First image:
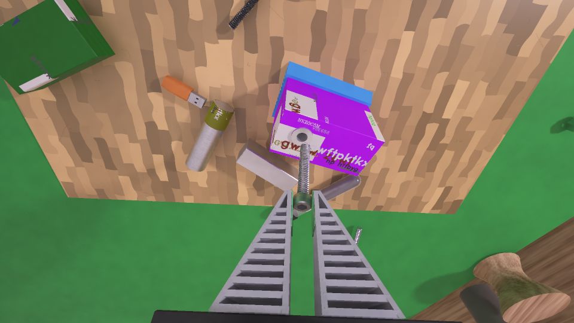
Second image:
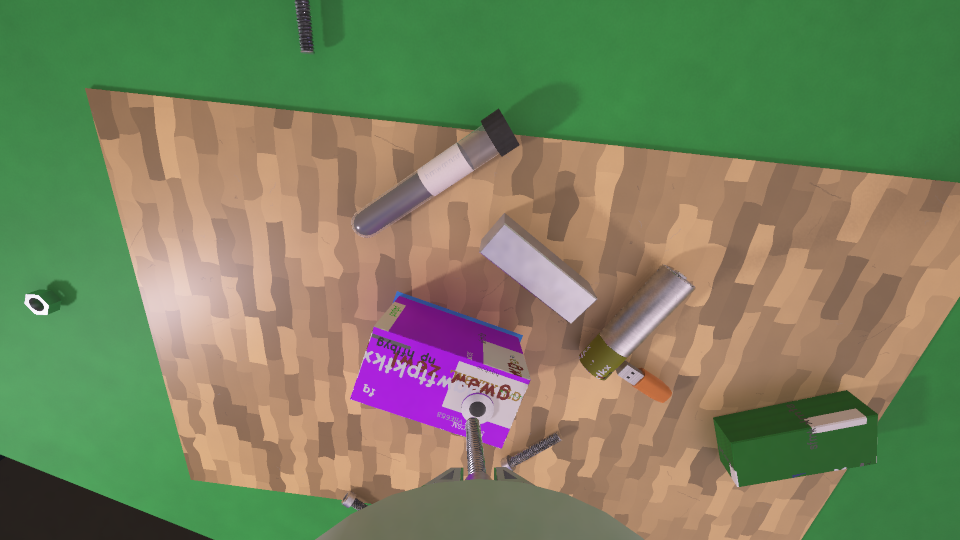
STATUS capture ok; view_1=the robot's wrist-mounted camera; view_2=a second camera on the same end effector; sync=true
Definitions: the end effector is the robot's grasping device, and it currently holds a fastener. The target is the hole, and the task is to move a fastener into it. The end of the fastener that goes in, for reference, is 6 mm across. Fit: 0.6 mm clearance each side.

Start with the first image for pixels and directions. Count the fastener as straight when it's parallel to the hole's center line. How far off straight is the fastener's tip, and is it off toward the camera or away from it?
5.5°, toward the camera
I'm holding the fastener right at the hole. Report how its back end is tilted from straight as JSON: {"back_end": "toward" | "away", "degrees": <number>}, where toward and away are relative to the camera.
{"back_end": "away", "degrees": 5.5}
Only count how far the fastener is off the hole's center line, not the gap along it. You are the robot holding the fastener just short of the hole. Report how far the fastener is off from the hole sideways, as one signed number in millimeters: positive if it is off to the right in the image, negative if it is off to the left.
+1.9 mm
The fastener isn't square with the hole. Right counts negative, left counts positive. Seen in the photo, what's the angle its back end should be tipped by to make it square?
-3.5°
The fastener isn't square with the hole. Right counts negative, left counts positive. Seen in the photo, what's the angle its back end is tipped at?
3.5°
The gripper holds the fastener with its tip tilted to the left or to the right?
The tip is tilted to the right.
